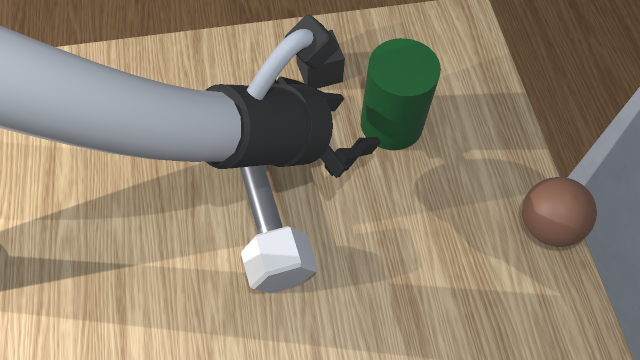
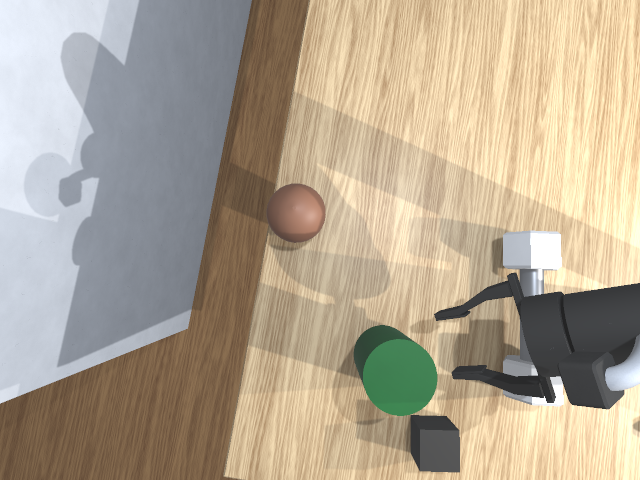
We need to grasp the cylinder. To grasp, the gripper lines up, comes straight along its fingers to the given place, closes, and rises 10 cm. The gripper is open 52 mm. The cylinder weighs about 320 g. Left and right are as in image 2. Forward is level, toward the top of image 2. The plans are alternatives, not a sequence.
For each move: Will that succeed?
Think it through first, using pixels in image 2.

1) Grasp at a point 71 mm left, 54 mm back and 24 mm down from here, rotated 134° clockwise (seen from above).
Open fingertips: (352, 379) and (395, 403)
Their height above the table: 37 mm
Way in: clear.
The fingers overlap it by 7 mm from their tips.
They meet a corner or a slope.
That's too steep for friction to hold.
Answer: No.

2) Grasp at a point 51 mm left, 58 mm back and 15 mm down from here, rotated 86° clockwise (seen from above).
Open fingertips: (371, 406) and (418, 390)
Their height above the table: 46 mm
Way in: clear.
The fingers overlap it by 6 mm from their tips.
They only catch its edge, so the first finger pushes it aside.
Answer: No.
